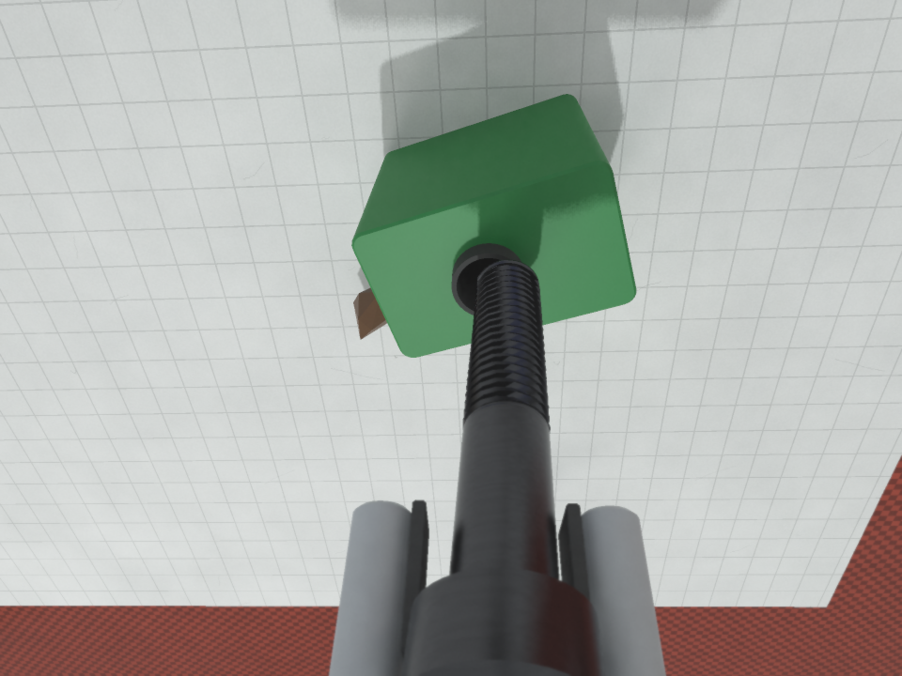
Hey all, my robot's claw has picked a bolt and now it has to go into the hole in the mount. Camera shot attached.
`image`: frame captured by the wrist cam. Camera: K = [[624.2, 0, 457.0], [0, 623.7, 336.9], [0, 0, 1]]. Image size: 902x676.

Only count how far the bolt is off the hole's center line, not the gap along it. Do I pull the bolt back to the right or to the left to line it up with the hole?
left

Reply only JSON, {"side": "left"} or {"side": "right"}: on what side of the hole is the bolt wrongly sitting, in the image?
{"side": "right"}

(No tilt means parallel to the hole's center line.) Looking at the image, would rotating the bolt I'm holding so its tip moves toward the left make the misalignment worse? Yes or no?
No

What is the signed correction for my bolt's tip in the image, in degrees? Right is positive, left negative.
-2°

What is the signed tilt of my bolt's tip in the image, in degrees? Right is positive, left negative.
2°

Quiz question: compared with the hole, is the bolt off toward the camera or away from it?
Toward it

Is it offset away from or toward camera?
Toward

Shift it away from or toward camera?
Away
